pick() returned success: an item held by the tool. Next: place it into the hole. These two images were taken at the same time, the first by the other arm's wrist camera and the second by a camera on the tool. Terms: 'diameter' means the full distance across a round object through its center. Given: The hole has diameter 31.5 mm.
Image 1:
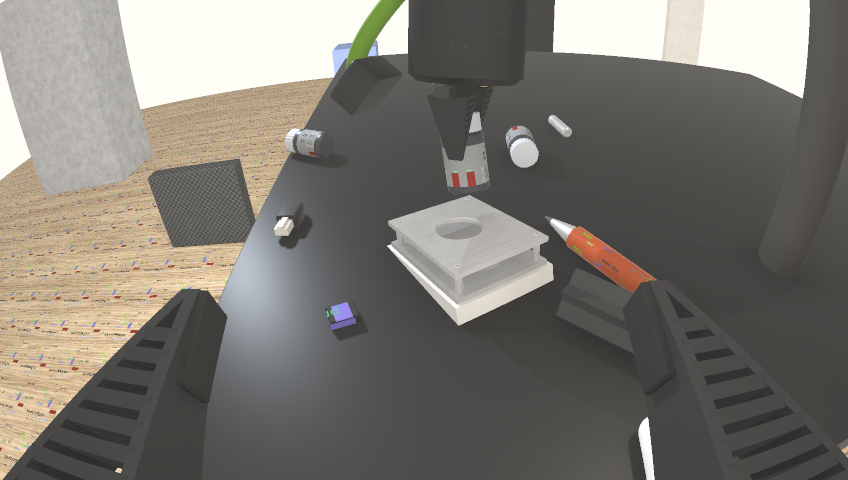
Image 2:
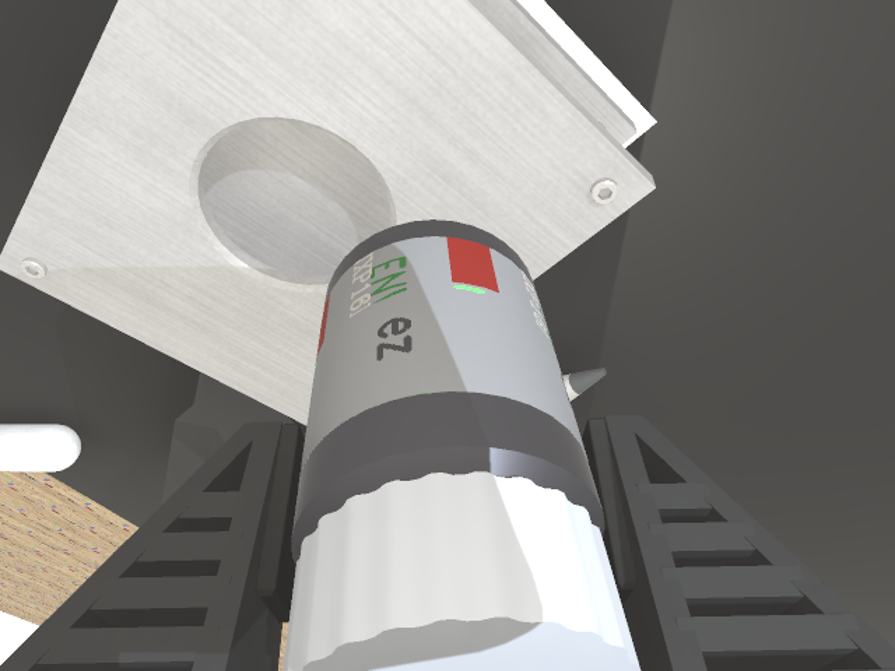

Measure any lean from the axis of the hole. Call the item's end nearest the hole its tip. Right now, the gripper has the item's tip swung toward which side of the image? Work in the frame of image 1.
Right
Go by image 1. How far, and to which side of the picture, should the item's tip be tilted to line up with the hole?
4° to the left
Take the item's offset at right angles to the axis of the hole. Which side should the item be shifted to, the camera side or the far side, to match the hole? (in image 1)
The camera side, 21.9 mm.
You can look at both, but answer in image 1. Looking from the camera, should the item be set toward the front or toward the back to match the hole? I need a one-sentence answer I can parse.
It should be set toward the front.
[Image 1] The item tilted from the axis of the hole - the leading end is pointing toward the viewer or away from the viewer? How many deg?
8° toward
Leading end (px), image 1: (469, 190)
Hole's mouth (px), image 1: (459, 227)
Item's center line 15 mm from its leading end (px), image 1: (466, 169)
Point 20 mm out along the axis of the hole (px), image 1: (457, 200)
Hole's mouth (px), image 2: (294, 215)
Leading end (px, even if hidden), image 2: (430, 305)
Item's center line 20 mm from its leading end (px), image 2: (438, 403)
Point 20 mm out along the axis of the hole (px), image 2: (263, 296)
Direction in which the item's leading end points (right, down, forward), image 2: [-0.06, -0.64, 0.77]
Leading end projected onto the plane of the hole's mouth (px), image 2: (437, 230)
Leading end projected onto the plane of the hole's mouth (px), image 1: (470, 213)
